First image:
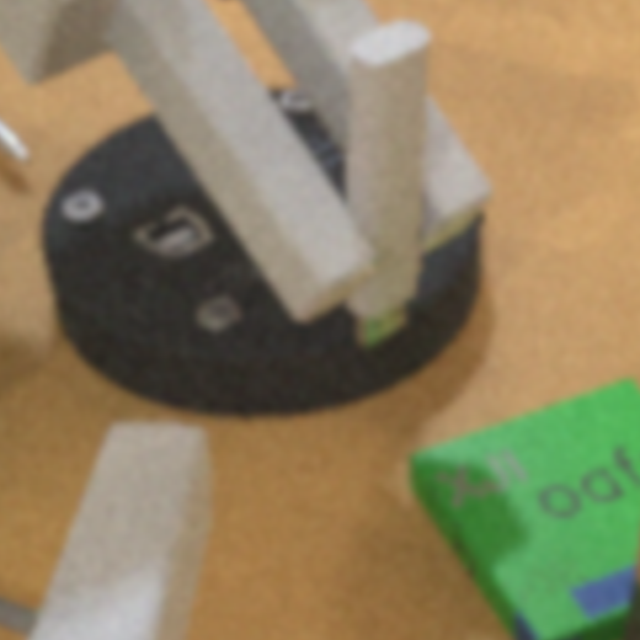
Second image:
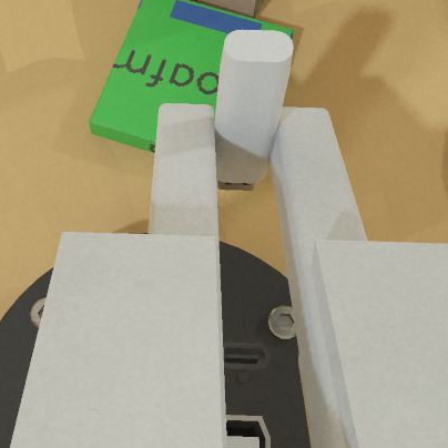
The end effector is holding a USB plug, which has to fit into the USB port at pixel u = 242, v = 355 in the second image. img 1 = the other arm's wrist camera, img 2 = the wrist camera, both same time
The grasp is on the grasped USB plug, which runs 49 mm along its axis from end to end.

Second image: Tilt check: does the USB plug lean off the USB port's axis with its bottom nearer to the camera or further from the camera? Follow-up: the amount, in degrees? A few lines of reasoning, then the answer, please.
If it were straight, the USB plug would be seen about 23° from end-on
It's seen about 27° from end-on
Its rear end leans 27 - 23 = 4° further from the camera, so its bottom points nearer to the camera
Answer: nearer, 4°
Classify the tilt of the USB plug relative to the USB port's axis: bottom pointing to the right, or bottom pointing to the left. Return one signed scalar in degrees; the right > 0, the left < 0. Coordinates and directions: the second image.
1
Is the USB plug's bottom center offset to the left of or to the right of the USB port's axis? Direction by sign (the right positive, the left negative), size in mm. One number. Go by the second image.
-10.3
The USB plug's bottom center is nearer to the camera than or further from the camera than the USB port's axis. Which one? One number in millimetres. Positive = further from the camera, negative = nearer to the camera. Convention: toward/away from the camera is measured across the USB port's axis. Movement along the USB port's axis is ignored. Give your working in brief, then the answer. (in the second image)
The second image: bottom at (235, 185), USB port at (242, 355)
The first image: bottom at (380, 331), USB port at (235, 279)
Let g be the gap along the axis, d the offset away from the second image's camera, and s the offset to the right in the second image
s ≈ -10.3 mm
In the second image it looks 31.2 mm out along the axis: 0.21 g + 0.97 d + 0.15 s = 31.2
In the first image it looks -9.7 mm out along the axis: 0.78 g - 0.58 d - 0.21 s = -9.7
Solving: g = 8.5 mm, d = 31.9 mm
Answer: 31.9
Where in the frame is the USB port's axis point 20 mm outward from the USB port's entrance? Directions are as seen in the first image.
(223, 176)
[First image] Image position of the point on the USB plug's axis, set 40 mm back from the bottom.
(388, 101)
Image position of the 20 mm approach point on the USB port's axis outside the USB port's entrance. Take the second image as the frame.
(252, 333)
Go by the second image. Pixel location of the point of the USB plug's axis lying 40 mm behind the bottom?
(253, 76)
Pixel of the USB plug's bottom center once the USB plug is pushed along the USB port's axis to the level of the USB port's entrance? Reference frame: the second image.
(233, 200)
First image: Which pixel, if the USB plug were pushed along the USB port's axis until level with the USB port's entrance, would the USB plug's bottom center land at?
(381, 373)
